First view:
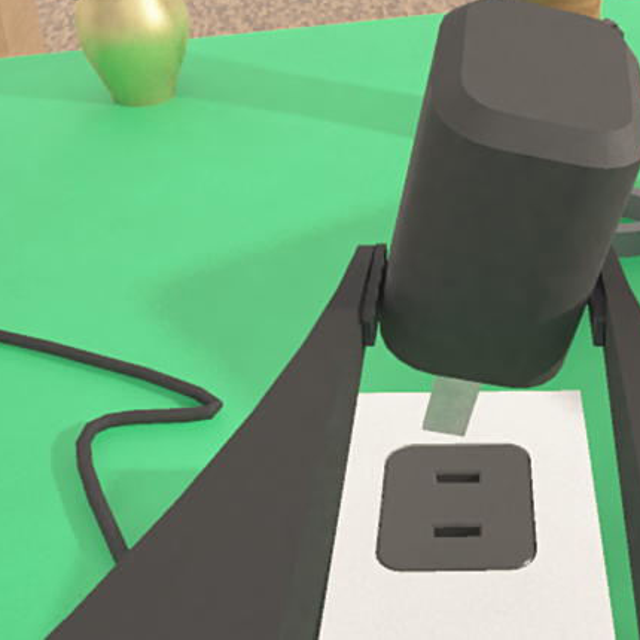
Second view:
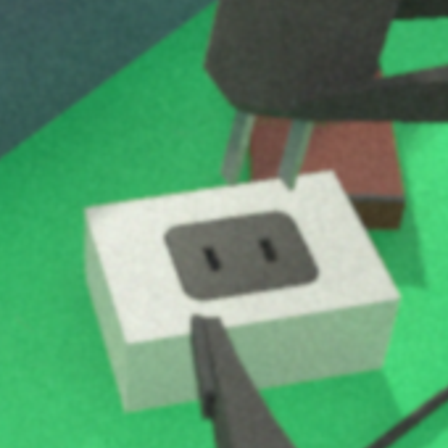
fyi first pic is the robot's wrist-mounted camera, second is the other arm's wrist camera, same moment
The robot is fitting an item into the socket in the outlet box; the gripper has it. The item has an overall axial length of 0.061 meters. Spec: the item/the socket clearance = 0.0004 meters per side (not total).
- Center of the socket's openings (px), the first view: [457, 502]
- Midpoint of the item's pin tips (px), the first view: [445, 397]
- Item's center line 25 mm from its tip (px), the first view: [481, 279]
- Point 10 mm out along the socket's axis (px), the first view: [456, 452]
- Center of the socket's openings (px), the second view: [240, 254]
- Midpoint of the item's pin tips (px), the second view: [256, 182]
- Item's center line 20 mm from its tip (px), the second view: [281, 91]
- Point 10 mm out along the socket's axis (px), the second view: [244, 220]
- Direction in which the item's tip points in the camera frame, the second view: [-0.17, 0.84, 0.52]
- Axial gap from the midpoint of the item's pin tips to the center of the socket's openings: 21.3 mm
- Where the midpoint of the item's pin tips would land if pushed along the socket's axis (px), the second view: [247, 257]
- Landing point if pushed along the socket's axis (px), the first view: [448, 508]
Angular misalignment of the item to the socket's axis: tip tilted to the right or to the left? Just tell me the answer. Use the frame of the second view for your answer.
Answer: Left
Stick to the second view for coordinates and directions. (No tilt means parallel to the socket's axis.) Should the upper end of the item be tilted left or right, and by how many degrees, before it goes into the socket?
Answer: Left, 8 degrees
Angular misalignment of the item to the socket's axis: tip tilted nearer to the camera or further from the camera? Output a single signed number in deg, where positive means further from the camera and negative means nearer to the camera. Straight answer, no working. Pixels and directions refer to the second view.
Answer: -17
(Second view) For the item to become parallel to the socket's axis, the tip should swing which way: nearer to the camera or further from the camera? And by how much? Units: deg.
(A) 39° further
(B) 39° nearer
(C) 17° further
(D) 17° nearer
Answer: C
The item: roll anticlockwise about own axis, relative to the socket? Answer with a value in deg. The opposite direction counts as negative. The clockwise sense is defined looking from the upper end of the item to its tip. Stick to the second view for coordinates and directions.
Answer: -1
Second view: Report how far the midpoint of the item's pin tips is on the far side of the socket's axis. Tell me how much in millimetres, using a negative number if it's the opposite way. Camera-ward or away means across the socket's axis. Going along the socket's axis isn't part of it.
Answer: -0.8
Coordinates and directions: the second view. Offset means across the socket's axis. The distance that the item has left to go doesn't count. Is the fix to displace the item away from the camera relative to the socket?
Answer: Yes
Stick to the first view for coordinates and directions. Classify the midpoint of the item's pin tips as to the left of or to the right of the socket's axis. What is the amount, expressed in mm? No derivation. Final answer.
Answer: 1.4 mm left
